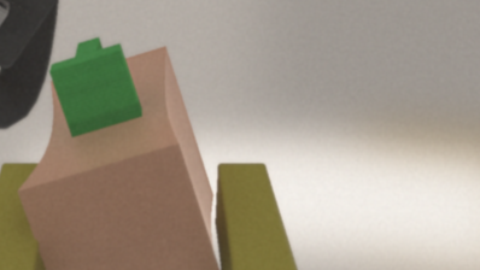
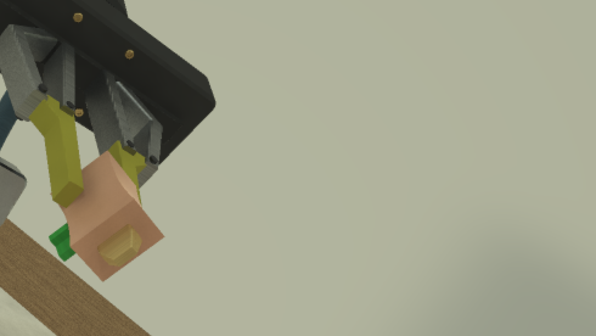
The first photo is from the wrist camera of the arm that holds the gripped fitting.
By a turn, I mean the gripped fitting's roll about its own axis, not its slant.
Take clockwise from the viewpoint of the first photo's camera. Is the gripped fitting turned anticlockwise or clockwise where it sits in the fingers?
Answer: Anticlockwise
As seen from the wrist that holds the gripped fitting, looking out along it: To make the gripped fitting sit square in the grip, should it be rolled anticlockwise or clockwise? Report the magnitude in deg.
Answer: 18° clockwise
